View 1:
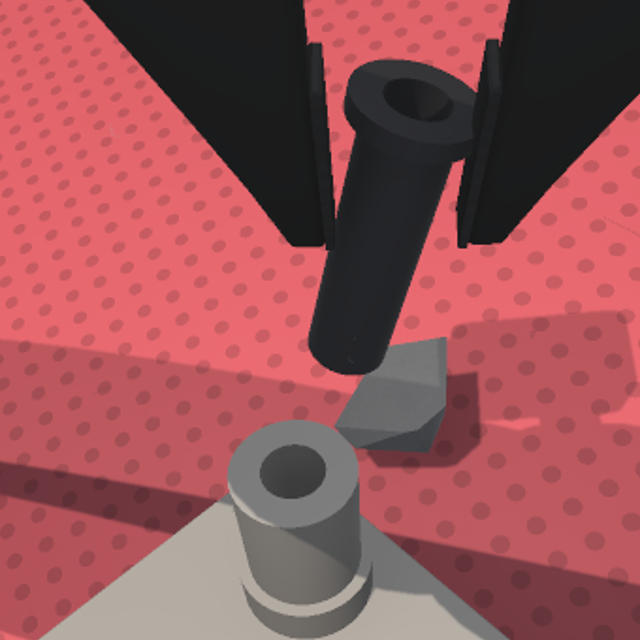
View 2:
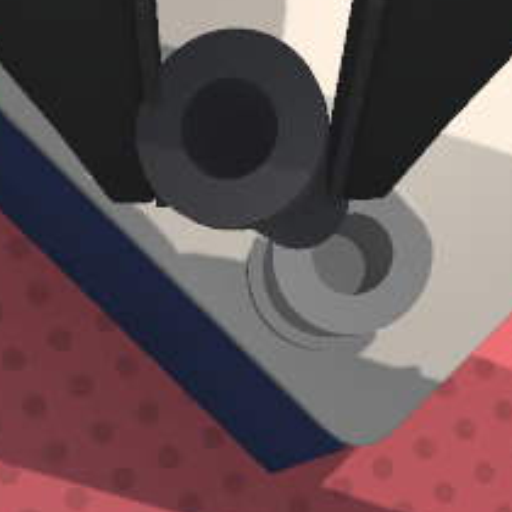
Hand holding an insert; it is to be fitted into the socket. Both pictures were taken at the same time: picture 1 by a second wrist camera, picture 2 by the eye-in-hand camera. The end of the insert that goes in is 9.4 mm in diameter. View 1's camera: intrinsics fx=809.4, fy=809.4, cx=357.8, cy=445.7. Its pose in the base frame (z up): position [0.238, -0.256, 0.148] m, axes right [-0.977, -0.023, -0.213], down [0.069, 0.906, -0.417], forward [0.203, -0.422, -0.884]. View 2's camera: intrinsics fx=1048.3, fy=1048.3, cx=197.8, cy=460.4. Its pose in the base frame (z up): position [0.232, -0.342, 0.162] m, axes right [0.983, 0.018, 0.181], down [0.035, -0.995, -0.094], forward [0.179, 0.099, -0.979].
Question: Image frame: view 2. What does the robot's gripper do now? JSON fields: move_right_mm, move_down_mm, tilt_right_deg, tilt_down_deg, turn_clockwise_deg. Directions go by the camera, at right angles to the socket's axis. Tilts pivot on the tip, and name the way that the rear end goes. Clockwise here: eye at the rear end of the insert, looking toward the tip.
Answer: {"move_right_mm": 9.0, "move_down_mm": 2.5, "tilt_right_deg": 13, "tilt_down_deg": 0, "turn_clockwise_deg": 0}

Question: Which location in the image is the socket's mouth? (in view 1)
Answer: (292, 471)

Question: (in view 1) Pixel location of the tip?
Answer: (346, 345)

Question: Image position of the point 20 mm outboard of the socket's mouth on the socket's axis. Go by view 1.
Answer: (280, 382)

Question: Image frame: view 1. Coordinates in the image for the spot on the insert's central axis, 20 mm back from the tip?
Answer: (386, 208)

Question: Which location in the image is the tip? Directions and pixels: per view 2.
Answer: (299, 199)

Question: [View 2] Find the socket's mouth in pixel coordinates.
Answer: (352, 253)

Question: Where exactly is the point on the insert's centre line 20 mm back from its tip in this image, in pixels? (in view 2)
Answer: (261, 161)

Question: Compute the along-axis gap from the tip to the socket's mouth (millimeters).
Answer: 29.4

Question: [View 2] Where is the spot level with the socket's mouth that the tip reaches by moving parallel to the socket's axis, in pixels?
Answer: (279, 233)

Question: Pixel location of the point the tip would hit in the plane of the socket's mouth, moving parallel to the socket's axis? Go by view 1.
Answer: (352, 484)
